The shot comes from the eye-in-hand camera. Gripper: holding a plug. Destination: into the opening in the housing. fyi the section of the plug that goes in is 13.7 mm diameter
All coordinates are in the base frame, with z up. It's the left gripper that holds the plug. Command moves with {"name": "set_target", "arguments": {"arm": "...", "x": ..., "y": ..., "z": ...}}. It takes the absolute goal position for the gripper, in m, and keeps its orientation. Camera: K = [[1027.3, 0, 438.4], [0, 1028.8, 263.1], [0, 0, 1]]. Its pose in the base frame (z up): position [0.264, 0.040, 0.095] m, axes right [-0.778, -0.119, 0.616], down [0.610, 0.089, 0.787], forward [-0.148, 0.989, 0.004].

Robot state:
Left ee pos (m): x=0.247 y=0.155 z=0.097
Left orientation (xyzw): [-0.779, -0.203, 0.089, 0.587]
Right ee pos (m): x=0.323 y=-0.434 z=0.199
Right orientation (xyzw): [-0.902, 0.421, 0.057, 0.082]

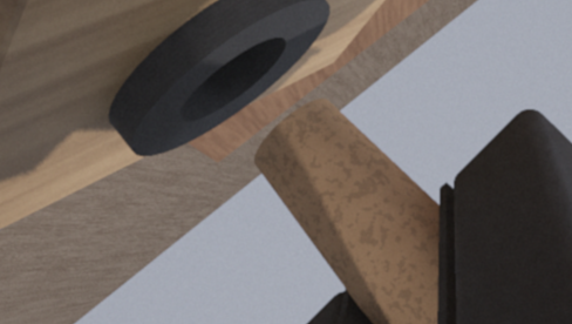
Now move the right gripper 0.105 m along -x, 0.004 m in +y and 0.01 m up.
{"name": "set_target", "arguments": {"arm": "right", "x": 0.218, "y": -0.430, "z": 0.209}}
